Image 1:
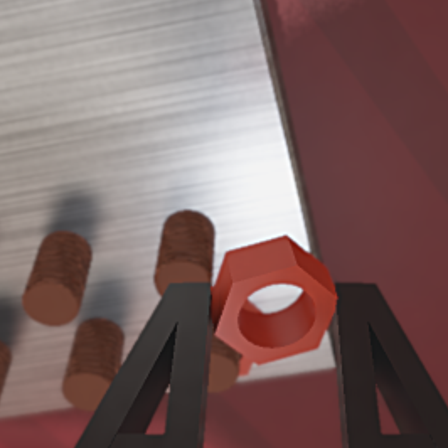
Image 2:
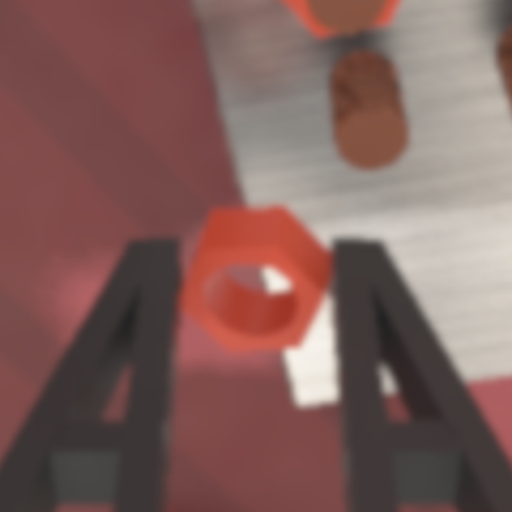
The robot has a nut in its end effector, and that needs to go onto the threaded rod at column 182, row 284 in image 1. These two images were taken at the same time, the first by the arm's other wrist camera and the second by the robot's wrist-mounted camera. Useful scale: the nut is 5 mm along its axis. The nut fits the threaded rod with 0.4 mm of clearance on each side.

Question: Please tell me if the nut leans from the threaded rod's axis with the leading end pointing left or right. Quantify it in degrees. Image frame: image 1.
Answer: left, 10°
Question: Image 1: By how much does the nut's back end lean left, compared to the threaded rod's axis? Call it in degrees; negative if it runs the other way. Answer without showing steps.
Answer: -10
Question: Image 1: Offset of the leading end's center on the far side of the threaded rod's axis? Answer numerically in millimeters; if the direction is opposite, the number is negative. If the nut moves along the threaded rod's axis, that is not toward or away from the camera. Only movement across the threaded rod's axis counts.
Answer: -6.3
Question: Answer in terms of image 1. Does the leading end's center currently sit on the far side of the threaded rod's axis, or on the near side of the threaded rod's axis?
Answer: near side
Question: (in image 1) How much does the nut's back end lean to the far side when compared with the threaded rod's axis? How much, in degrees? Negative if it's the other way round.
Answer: -2
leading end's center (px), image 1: (267, 282)
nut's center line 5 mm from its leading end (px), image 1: (276, 316)
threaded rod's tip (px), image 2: (372, 141)
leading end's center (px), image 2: (262, 256)
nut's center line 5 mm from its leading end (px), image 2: (251, 300)
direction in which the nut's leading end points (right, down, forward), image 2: [0.17, -0.60, 0.78]
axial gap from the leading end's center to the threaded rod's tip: 7.1 mm
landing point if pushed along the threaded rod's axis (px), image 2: (262, 201)
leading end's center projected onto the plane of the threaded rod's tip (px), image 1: (267, 237)
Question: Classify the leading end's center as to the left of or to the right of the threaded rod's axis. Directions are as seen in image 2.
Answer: left
